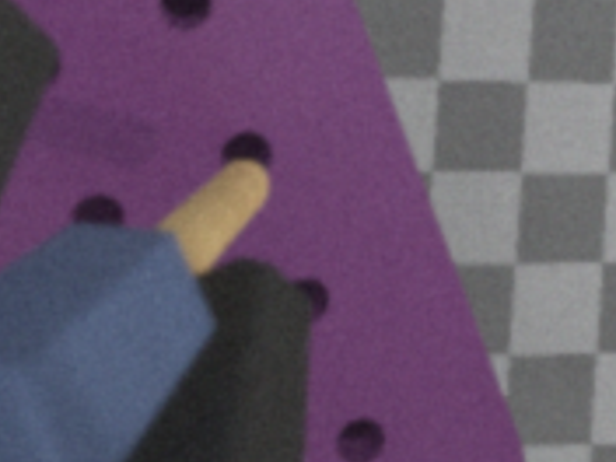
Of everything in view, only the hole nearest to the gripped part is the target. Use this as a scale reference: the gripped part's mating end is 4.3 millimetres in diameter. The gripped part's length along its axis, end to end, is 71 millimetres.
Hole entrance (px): [246, 156]
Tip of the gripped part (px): [242, 187]
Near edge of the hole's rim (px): [243, 131]
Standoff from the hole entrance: 6.2 mm
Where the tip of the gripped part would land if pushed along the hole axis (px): [239, 159]
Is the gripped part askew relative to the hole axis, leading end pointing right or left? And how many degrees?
Right, 9°
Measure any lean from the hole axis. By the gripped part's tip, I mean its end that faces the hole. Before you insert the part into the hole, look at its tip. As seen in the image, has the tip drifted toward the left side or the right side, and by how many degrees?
The right side, 9 degrees
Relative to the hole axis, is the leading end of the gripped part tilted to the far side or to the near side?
Far side
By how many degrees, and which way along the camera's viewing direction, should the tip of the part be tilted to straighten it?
15° toward the camera
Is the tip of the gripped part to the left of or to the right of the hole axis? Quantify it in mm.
Left, 0.6 mm
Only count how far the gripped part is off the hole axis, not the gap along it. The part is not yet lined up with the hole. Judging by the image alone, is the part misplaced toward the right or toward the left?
Toward the left
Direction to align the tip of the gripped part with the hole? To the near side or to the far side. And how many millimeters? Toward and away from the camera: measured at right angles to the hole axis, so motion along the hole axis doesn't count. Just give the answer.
Near side, 0.2 mm
